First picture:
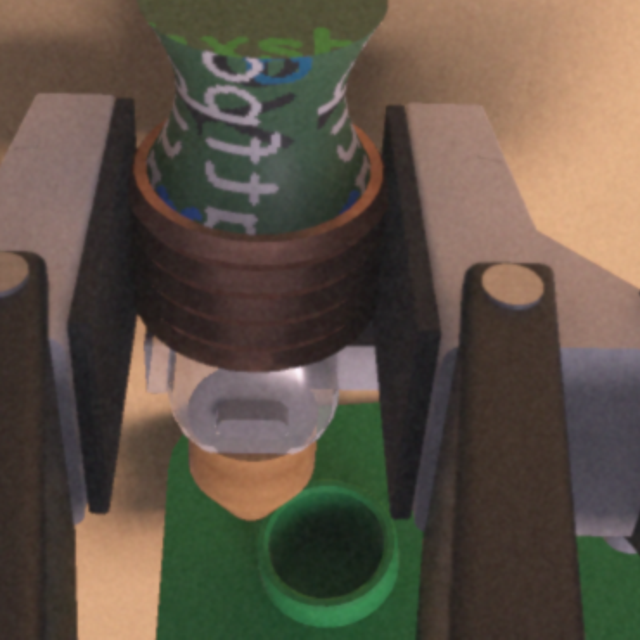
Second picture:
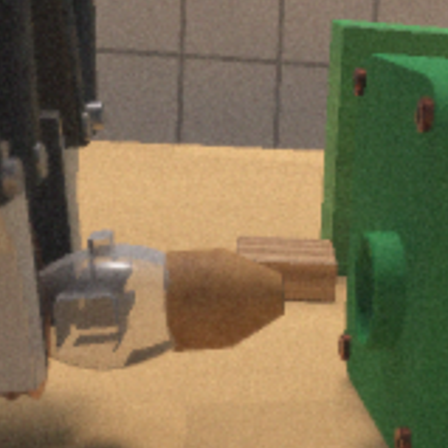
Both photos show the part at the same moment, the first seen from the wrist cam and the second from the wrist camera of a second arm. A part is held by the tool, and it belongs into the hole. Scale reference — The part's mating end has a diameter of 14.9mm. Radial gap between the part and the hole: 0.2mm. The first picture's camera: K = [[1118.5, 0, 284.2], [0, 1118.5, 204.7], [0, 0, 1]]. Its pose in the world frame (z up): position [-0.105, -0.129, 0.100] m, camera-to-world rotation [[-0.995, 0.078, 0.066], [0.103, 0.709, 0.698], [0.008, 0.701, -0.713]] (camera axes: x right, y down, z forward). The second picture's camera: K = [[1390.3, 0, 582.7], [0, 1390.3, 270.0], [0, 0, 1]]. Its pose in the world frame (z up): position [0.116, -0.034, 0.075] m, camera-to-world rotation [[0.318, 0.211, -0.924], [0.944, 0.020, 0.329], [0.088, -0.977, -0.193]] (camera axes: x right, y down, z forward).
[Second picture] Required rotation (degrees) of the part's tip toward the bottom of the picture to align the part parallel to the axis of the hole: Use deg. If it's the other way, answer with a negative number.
5
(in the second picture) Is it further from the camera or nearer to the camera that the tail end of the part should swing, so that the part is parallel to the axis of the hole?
Nearer
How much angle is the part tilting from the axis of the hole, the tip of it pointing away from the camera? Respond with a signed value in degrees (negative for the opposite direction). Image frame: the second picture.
-9
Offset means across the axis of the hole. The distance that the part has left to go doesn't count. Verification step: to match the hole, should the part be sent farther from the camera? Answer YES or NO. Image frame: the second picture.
YES
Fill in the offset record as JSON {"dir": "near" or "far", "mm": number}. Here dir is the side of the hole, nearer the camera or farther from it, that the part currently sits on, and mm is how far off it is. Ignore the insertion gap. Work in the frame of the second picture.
{"dir": "near", "mm": 8.3}
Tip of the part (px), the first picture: (250, 499)
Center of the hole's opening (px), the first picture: (325, 541)
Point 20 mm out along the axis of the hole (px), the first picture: (312, 457)
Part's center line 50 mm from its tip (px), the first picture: (258, 170)
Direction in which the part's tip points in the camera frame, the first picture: [-0.03, 0.79, 0.61]
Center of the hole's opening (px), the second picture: (363, 291)
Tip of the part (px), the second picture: (283, 294)
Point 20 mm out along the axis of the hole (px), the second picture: (233, 289)
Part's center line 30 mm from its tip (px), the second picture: (73, 308)
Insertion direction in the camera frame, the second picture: [0.94, 0.02, 0.33]
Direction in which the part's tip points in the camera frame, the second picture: [0.98, -0.06, 0.18]
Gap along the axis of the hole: 13.5 mm
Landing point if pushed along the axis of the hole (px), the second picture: (373, 295)
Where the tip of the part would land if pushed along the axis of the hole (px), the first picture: (263, 553)
